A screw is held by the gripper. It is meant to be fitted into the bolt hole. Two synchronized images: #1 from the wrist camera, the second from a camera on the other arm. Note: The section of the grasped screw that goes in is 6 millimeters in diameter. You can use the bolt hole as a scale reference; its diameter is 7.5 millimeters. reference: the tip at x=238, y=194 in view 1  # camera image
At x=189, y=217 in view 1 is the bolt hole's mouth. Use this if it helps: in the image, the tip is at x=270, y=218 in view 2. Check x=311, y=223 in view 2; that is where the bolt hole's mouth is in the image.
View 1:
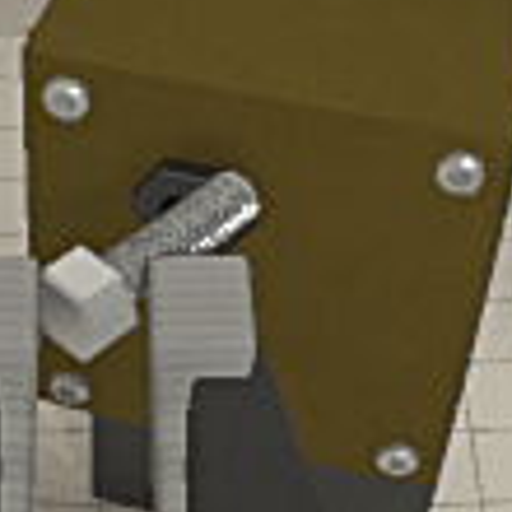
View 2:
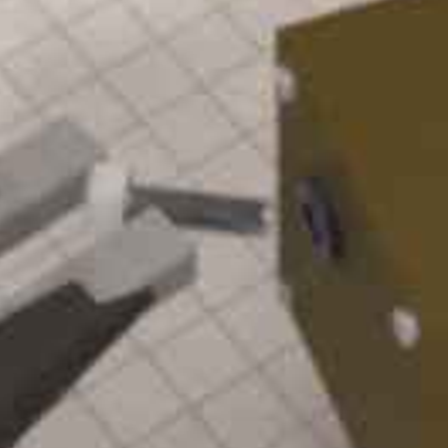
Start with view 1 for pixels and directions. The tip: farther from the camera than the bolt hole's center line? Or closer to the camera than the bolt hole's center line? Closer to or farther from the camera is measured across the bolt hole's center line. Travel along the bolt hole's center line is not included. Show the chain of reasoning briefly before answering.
View 1: tip at x=238, y=194, bolt hole at x=189, y=217
View 2: tip at x=270, y=218, bolt hole at x=311, y=223
Let g be the gap along the axis, d the offset away from view 1's camera, and s the offset to the right in view 1
s ≈ 4.1 mm
In view 1 it looks -4.0 mm out along the axis: 0.73 g + 0.68 d - 0.01 s = -4.0
In view 2 it looks 5.2 mm out along the axis: 0.97 g + 0.21 d - 0.09 s = 5.2
Solving: g = 9.1 mm, d = -15.6 mm
Answer: Closer
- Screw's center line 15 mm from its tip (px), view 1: x=135, y=267
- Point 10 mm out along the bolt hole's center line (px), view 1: x=165, y=278
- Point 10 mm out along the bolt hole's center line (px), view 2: x=248, y=243
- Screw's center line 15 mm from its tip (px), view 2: x=162, y=207
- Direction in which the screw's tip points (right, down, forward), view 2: [0.99, 0.12, -0.04]
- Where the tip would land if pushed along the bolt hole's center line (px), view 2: x=331, y=199
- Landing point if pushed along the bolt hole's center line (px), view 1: x=257, y=139
